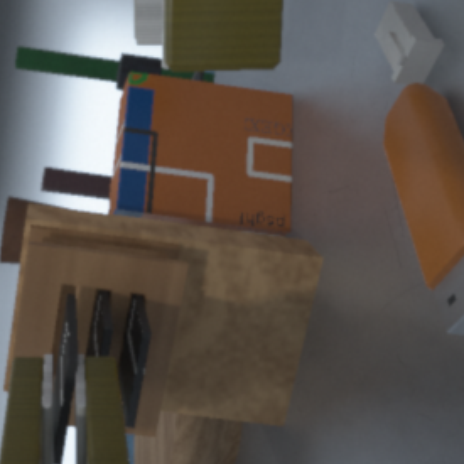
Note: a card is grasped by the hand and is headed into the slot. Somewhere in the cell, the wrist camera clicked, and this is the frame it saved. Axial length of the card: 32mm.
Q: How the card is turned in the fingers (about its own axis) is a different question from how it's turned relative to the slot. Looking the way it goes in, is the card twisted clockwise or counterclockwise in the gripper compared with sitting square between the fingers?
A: It's twisted clockwise in the gripper.
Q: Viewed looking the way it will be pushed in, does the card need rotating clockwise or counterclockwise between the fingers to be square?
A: counterclockwise
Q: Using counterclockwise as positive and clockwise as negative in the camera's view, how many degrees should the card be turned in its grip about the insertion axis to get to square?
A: +8°
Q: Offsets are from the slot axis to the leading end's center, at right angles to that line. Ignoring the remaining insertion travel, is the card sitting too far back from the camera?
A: No.
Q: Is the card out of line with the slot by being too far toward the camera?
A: Yes
